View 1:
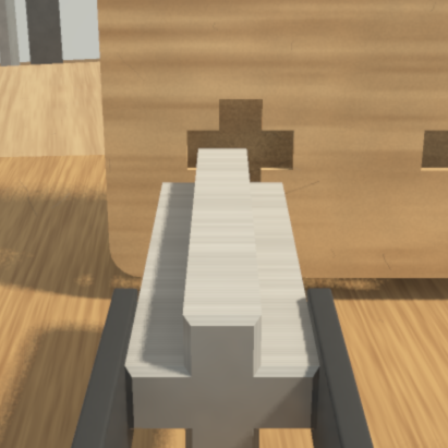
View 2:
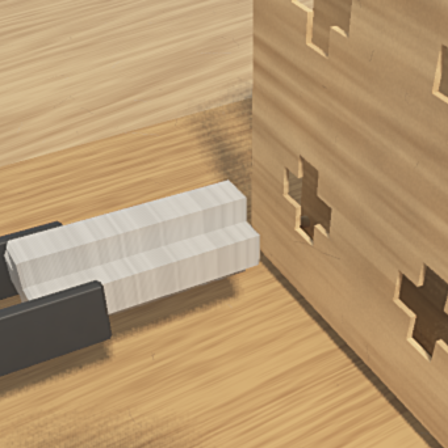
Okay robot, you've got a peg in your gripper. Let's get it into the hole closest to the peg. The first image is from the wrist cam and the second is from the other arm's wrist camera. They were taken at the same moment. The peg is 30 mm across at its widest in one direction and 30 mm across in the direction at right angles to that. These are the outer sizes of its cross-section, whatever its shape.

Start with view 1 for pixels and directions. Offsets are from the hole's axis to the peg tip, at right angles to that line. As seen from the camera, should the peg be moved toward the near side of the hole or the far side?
near
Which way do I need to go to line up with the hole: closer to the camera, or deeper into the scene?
Closer to the camera.
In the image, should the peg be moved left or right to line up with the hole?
Right
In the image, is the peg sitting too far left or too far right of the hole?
Left
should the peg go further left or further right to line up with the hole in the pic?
further right
